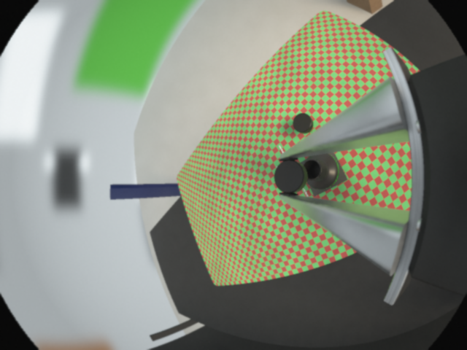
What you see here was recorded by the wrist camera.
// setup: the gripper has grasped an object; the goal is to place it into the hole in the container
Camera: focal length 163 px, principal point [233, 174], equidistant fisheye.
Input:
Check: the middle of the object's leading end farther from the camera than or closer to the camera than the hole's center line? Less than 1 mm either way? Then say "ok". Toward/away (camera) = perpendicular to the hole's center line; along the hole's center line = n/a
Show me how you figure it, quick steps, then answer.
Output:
Leading end at [300, 178], hole at [311, 169]
Gap along the axis ≈ 20.4 mm
Pushed straight in, it lands at [306, 178]
Its miss has a component of 4.5 px farther from the camera
Scale that way ≈ 0.82 px/mm
Offset = 4.5 / 0.82 = 5.5 mm
Answer: Farther
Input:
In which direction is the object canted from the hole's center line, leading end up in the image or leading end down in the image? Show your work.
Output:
Leading end at [300, 178]
20 mm back along its center line: [292, 177]
If it were straight, that would be at [292, 178]
The difference has a component of 1.8 px up in the image
At about 1.09 px/mm, that's 1.8 / 1.09 = 1.7 mm
Its back end leans asin(1.7 / 20) = 5° that way, so its leading end points down in the image
Answer: Down
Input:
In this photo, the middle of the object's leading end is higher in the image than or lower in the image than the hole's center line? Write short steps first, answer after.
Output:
Leading end at [300, 178], hole at [311, 169]
Gap along the axis ≈ 20.4 mm
Pushed straight in, it lands at [306, 178]
Its miss has a component of 9.1 px down in the image
Scale that way ≈ 0.89 px/mm
Offset = 9.1 / 0.89 = 10.2 mm
Answer: Lower
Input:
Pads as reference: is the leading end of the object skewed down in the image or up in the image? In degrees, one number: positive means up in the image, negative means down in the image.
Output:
-5
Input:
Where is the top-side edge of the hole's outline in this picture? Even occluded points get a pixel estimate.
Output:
[311, 159]
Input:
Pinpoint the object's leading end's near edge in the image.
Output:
[307, 179]
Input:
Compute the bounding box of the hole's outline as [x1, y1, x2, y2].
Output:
[302, 159, 320, 179]
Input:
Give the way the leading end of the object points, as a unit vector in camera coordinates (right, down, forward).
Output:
[0.70, 0.09, 0.71]
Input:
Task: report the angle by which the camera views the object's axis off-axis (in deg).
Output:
22°
